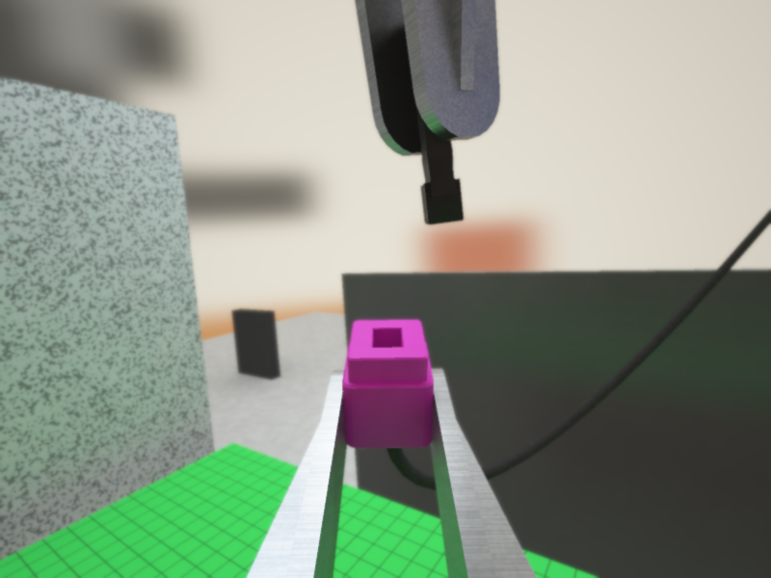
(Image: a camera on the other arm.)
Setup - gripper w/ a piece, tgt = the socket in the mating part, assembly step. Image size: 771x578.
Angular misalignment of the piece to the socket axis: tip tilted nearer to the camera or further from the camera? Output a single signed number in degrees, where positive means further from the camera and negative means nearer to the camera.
-9
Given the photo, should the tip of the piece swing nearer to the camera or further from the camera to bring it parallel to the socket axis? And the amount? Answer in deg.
9° further
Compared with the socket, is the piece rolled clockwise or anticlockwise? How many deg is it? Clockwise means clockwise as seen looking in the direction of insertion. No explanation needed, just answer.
0°
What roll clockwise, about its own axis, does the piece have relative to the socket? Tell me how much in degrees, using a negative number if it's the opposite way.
0
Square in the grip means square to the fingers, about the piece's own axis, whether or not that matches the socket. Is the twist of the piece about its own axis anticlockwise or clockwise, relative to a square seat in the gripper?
clockwise
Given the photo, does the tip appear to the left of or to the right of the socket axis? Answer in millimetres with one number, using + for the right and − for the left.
+13
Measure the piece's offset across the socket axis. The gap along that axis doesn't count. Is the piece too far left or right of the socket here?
right
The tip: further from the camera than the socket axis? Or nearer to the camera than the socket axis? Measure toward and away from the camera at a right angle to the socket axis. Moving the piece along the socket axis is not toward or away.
nearer
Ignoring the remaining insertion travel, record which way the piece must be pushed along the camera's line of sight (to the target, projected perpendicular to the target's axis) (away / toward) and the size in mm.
Away, 5 mm
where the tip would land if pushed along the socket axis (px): x=439, y=346
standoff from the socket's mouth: 30 mm
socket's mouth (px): x=387, y=337
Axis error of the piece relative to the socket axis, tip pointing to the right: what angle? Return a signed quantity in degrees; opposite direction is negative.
+7
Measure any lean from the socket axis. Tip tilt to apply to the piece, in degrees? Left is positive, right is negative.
+7°
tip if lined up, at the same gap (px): x=385, y=218
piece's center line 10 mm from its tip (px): x=438, y=174
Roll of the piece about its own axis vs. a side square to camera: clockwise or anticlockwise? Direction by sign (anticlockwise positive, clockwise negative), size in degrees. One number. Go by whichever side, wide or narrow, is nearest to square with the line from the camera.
+7
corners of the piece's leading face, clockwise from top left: x=425, y=224, x=455, y=220, x=463, y=220, x=429, y=225
